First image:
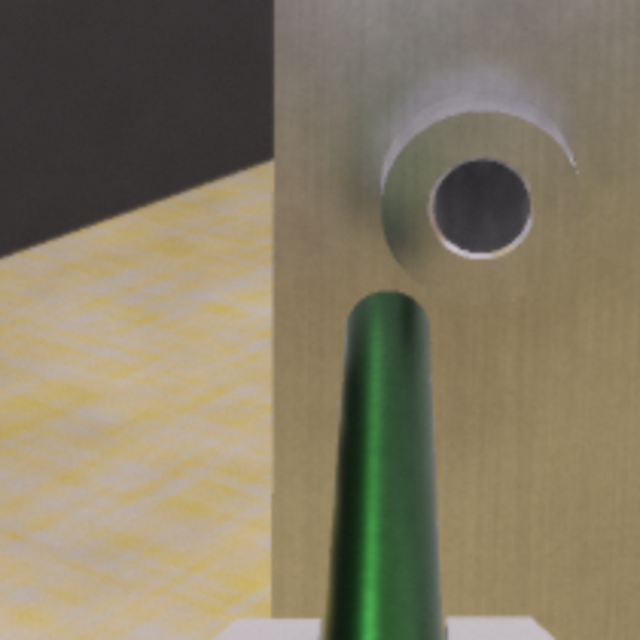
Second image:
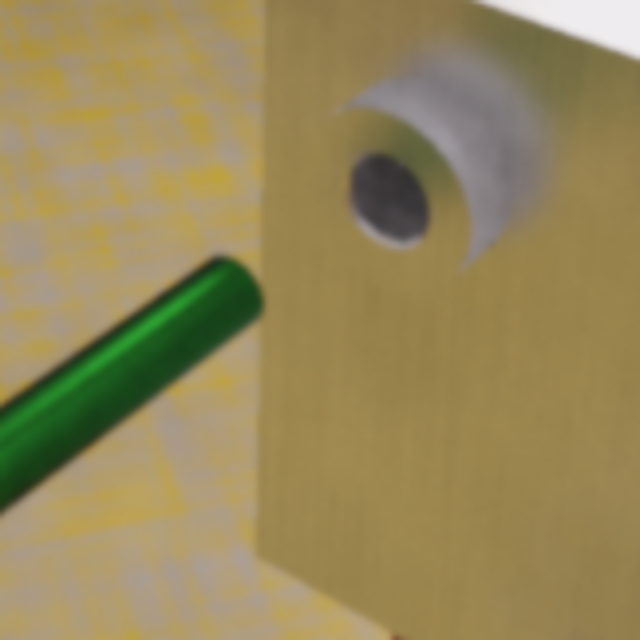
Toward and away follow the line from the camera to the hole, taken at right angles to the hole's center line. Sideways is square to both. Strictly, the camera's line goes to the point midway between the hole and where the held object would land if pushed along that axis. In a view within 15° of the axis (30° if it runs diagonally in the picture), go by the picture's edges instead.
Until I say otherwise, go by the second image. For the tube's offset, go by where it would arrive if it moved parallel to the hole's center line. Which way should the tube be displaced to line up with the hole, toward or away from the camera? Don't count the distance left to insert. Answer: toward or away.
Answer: toward
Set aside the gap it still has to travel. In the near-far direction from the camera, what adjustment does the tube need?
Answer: Move it nearer the camera.
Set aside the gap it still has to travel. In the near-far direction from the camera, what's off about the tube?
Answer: It's too far from the camera.
